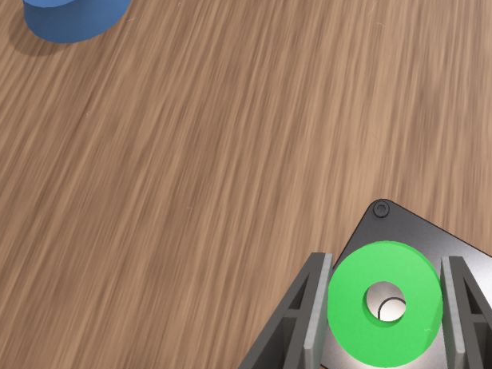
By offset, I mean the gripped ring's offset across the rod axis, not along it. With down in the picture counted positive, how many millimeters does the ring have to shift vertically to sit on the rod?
3.6 mm
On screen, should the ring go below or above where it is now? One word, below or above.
below
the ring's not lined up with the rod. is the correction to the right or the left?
to the right
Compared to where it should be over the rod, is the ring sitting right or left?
left
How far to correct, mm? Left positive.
-2.2 mm
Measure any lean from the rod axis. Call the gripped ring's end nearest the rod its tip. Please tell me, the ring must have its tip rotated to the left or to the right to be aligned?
To the left.
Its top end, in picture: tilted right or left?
left
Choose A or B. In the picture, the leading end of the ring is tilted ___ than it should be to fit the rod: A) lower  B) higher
B
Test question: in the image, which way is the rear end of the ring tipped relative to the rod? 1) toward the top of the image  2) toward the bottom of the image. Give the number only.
2
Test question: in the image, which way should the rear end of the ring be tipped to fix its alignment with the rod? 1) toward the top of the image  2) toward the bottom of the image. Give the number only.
1
